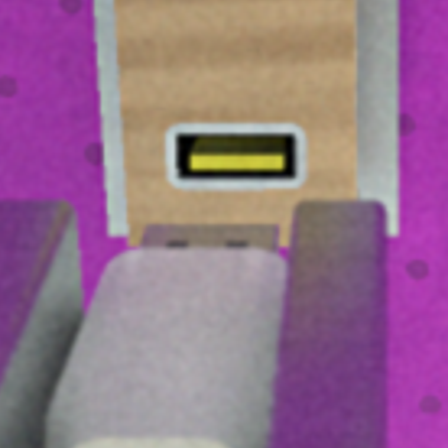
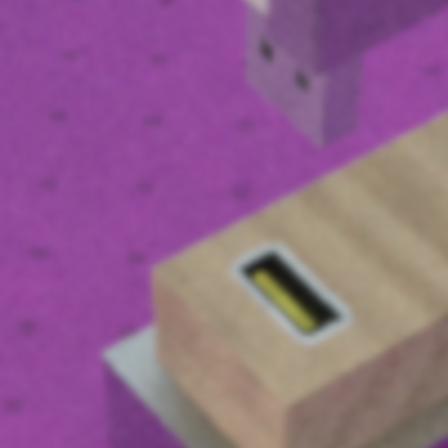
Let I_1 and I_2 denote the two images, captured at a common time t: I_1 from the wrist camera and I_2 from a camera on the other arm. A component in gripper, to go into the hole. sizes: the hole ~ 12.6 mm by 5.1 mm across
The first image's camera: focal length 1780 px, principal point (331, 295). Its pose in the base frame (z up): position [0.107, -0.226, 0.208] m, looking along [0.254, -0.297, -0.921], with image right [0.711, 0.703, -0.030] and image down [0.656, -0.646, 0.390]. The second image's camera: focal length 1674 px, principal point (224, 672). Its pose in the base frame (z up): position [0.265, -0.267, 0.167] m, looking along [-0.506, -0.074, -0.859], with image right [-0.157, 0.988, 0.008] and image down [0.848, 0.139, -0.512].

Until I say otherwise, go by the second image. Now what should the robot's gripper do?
It's lined up and straight, so slide it straight in.
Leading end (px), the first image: (213, 245)
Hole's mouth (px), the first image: (236, 156)
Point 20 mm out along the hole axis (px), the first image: (219, 224)
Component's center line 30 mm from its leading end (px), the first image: (177, 390)
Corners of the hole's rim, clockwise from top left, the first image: (174, 133), (296, 132), (297, 179), (176, 180)
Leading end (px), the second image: (300, 105)
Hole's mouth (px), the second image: (290, 293)
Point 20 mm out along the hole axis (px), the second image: (298, 149)
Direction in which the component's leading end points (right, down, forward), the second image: [-0.01, 0.51, 0.86]
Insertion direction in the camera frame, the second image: [-0.01, 0.51, 0.86]
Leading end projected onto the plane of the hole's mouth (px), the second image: (289, 293)
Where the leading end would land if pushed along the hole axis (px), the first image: (235, 157)
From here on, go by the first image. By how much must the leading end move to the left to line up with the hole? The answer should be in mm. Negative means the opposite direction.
0.0
